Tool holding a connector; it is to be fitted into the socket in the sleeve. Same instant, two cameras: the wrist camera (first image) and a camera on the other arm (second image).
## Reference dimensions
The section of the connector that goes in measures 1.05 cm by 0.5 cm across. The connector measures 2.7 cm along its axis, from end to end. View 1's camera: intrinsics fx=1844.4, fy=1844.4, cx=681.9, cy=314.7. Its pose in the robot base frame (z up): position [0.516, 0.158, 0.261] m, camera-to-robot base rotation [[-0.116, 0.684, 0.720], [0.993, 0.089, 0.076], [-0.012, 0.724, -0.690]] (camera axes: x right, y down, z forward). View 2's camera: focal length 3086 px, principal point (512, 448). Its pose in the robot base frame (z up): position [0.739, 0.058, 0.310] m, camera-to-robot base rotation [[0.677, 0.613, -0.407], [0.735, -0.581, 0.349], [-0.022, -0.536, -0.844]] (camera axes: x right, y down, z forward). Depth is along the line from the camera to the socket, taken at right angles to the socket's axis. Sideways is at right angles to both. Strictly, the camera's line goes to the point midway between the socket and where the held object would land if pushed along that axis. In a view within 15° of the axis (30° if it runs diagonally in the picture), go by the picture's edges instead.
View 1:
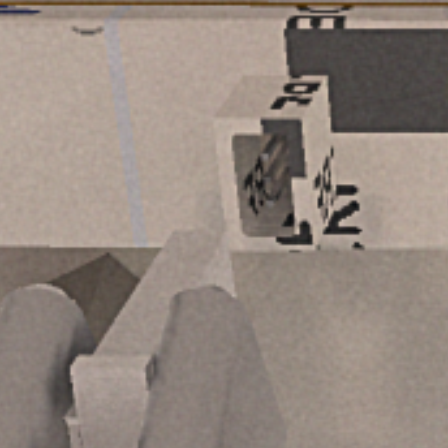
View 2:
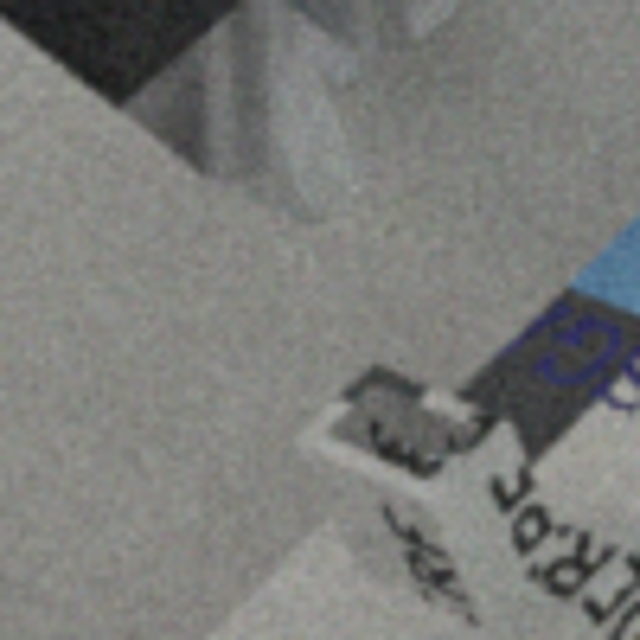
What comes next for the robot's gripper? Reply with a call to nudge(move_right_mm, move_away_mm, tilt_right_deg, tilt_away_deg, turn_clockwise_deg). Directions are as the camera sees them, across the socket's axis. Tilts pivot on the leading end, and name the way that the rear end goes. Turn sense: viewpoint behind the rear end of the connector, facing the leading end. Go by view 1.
nudge(0.0, 0.0, 0, 0, 0)
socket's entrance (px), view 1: (264, 185)
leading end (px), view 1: (206, 284)
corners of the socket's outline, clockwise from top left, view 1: (230, 133), (286, 133), (296, 236), (242, 236)
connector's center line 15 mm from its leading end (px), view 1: (161, 363)
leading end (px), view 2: (289, 185)
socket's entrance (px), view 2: (400, 431)
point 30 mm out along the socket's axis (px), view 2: (255, 108)
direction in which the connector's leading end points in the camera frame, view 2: [0.28, 0.69, 0.66]
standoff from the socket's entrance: 23 mm
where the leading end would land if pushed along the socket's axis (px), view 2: (400, 431)
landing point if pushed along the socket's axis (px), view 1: (264, 185)
